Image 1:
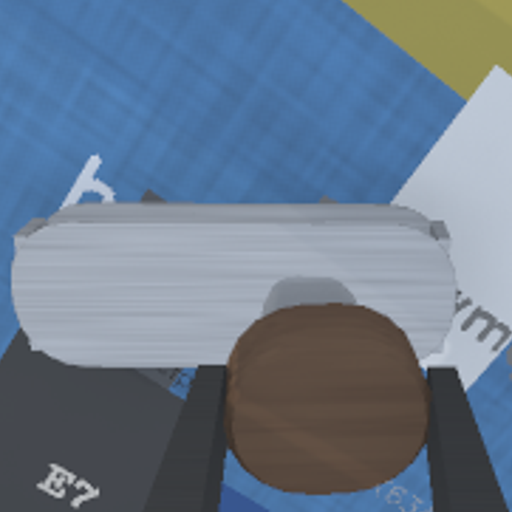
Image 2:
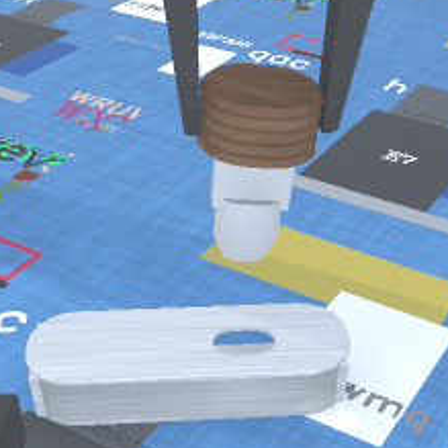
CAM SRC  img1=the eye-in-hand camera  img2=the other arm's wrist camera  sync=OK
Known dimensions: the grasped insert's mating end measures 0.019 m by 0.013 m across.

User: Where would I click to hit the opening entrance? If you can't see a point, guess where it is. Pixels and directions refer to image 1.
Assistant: (309, 306)
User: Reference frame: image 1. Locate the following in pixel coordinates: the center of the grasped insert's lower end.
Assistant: (308, 302)
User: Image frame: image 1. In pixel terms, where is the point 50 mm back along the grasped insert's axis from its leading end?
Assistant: (329, 423)
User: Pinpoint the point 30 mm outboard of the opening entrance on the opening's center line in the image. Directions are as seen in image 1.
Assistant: (307, 357)
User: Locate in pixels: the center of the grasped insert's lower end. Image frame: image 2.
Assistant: (243, 252)
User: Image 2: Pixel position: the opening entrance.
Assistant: (244, 340)
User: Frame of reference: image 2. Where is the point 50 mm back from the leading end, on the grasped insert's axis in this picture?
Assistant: (262, 87)
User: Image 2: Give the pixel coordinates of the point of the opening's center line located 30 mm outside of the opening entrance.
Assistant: (245, 260)
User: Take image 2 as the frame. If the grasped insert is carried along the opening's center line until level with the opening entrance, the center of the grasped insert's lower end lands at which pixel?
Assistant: (242, 320)
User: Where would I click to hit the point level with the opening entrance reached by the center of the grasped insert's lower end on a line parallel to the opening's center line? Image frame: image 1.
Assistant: (310, 263)
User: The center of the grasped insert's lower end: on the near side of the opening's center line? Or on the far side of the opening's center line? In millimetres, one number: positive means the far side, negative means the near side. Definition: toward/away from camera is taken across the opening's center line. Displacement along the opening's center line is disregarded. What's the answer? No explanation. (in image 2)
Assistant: 10.2
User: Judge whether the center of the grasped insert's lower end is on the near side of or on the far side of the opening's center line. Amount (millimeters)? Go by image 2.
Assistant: far side, 10.2 mm
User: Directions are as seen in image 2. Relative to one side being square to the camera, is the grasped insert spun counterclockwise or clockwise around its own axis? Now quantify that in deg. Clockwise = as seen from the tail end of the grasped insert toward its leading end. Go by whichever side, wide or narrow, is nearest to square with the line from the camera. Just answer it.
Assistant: counterclockwise, 8°
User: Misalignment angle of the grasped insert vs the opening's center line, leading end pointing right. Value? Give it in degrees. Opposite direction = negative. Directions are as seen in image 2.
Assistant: -5
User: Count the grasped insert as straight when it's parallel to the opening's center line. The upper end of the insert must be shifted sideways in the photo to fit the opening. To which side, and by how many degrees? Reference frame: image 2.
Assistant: Left, 5°
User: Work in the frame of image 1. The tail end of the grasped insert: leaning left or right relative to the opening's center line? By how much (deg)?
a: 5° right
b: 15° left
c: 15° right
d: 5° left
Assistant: a
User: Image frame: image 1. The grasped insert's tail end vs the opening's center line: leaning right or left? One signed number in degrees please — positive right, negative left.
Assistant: 5
